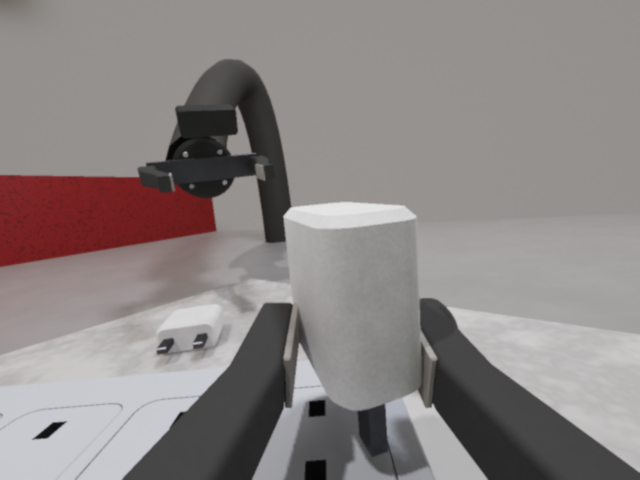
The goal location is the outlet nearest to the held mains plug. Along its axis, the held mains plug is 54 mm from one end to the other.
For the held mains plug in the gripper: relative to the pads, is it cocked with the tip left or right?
Right
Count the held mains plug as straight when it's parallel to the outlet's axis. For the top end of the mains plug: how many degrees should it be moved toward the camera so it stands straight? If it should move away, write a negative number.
-3°
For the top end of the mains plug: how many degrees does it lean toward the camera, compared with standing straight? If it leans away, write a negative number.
+3°
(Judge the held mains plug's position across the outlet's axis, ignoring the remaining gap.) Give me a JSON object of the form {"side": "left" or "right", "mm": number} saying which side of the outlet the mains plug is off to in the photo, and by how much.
{"side": "right", "mm": 10}
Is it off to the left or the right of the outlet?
right
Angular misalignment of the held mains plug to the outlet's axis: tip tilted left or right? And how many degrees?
0°
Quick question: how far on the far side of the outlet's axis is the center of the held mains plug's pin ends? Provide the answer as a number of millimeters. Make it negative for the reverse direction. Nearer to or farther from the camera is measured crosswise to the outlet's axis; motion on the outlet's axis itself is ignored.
1
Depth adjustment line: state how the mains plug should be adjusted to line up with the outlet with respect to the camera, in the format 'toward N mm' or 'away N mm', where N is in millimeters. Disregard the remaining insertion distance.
toward 1 mm
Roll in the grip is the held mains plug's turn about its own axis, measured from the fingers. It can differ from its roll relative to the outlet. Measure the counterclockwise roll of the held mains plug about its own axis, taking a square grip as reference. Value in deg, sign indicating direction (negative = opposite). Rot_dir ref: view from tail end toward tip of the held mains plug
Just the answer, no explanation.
18
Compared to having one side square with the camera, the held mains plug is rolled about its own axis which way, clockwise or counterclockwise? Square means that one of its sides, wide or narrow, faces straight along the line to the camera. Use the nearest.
Counterclockwise
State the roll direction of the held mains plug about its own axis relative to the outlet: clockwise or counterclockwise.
Counterclockwise
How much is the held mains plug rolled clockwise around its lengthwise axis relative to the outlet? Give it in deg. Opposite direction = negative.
-18
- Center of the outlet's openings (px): (316, 436)
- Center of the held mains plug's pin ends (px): (353, 413)
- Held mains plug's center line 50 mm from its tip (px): (339, 222)
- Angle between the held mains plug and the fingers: 95°
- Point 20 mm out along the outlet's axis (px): (308, 363)
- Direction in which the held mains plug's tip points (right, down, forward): [0.09, 0.98, 0.17]
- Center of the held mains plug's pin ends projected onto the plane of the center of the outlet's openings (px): (355, 428)
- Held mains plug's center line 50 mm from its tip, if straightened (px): (337, 222)
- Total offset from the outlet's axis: 10 mm
